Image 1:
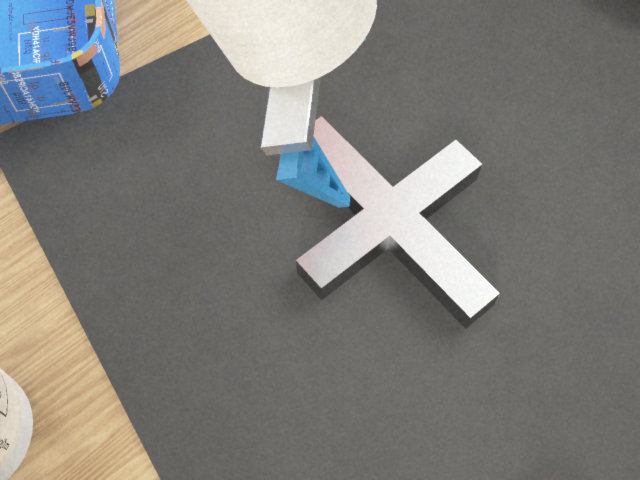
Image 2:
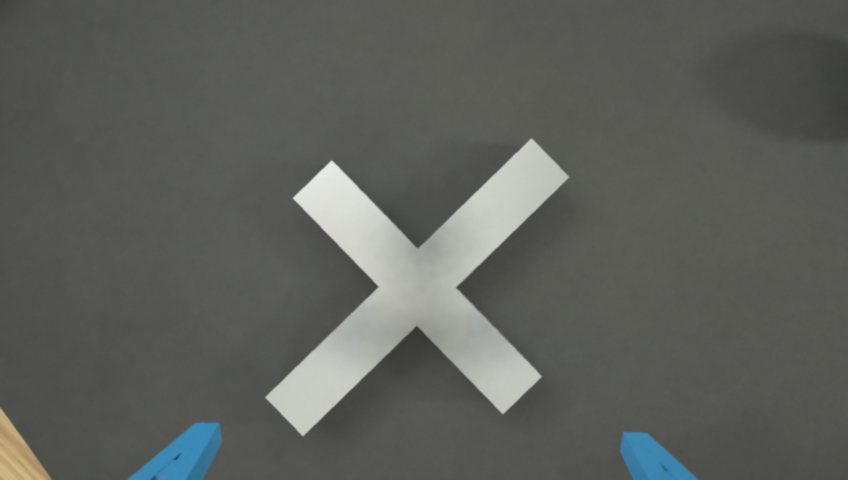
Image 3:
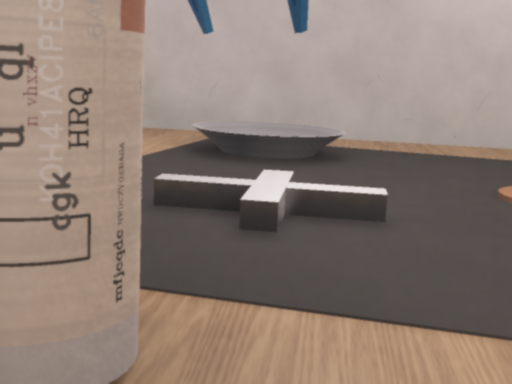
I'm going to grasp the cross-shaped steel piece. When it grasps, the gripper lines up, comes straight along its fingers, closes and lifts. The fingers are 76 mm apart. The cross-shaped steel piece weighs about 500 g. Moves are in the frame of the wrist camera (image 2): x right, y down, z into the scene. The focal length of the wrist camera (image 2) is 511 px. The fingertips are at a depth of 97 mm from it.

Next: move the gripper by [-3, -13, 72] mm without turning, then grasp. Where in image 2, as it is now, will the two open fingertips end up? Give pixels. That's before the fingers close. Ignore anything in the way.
[299, 310] and [529, 315]

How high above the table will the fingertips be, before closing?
26 mm

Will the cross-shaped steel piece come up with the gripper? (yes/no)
no

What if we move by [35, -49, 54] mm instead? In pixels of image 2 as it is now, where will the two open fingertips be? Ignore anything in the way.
[411, 198] and [668, 203]

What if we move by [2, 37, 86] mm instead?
[321, 443] and [533, 448]

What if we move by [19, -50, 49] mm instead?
[354, 193] and [620, 198]

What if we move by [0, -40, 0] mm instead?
[220, 222] and [621, 231]

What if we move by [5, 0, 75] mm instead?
[323, 348] and [548, 353]

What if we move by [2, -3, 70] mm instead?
[311, 343] and [544, 349]

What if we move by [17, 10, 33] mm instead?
[340, 421] and [638, 428]

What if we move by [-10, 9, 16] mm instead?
[204, 446] and [549, 454]
